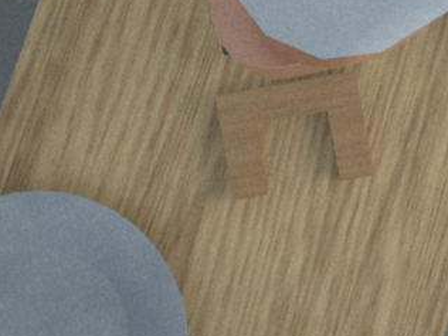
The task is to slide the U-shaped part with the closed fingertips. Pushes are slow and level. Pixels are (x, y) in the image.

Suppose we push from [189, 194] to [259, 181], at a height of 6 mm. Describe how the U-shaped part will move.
It slides, and turns counterclockwise by about 15° (seen from above).
